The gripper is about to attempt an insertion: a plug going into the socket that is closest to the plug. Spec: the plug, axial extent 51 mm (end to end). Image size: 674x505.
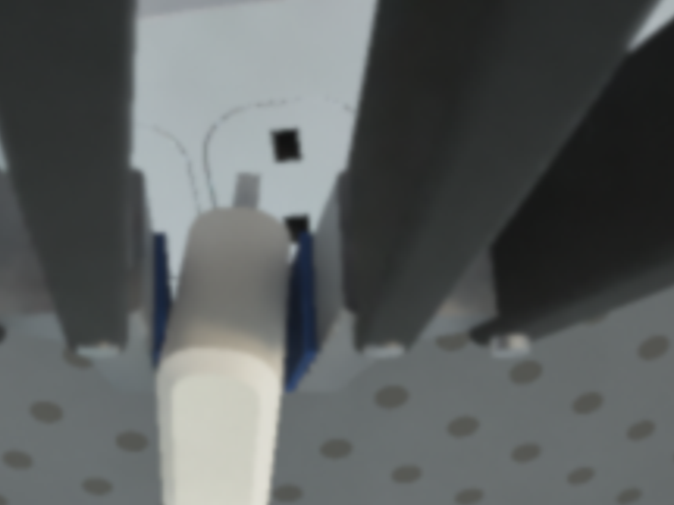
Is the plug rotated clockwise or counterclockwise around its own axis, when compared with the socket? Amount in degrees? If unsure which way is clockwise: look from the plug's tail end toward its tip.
Clockwise, 10°
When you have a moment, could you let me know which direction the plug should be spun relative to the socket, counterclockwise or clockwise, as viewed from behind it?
Counterclockwise
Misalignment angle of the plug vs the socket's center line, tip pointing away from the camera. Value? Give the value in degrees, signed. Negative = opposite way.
0
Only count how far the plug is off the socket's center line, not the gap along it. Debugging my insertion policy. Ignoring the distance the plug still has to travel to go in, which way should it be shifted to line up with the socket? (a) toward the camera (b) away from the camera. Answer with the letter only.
b
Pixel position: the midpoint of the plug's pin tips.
(246, 235)
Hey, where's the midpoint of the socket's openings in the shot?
(292, 189)
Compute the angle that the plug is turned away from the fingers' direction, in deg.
60°
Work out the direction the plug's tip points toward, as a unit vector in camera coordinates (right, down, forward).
[0.13, -0.74, 0.66]
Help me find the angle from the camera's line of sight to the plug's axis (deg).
39°
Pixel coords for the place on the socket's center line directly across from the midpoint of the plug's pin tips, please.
(299, 271)
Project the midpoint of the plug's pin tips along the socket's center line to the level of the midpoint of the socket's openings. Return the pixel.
(245, 155)
